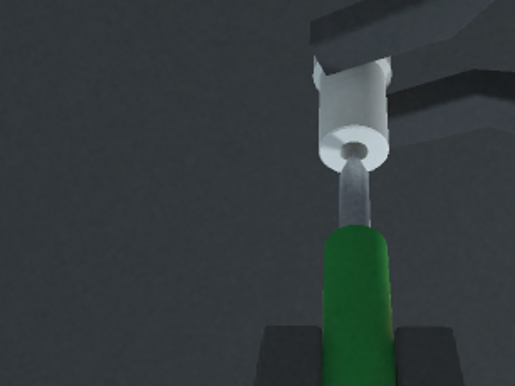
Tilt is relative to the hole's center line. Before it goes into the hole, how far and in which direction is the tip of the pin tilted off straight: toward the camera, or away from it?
13° away from the camera
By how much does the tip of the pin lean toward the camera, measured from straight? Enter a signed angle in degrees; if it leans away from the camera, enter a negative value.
-13°
